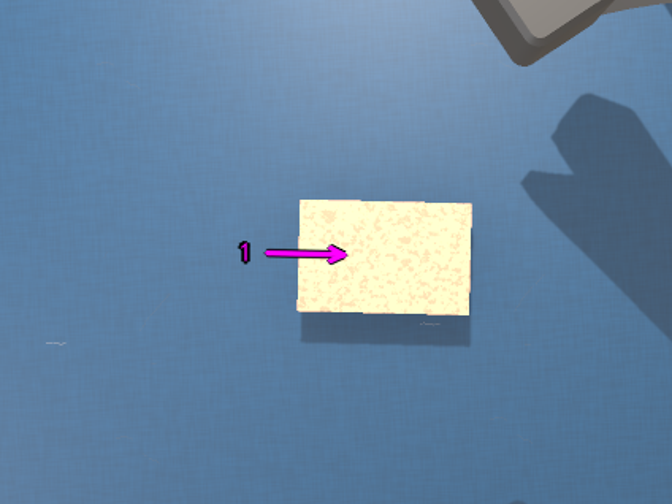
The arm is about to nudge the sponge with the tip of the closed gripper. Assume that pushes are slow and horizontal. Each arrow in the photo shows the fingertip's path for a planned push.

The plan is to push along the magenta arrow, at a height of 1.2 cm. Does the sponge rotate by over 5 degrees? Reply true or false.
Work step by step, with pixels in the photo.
The push goes from (267, 252) to (343, 254).
In the photo, it goes mostly right.
The center of mass is at (385, 255).
The push's line passes through the center of mass.
Pushing right, through the center of mass, slides it with almost no turn.
Answer: false
